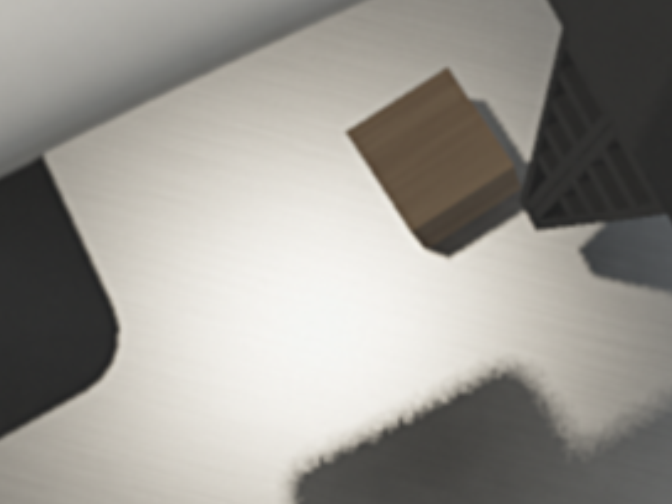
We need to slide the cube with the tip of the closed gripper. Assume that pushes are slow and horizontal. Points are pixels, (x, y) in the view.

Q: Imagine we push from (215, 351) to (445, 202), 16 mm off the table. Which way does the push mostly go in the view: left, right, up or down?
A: right

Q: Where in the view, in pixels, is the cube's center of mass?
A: (435, 161)

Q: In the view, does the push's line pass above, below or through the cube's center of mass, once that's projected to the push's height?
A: Below it

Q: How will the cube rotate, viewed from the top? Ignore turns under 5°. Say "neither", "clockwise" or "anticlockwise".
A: anticlockwise
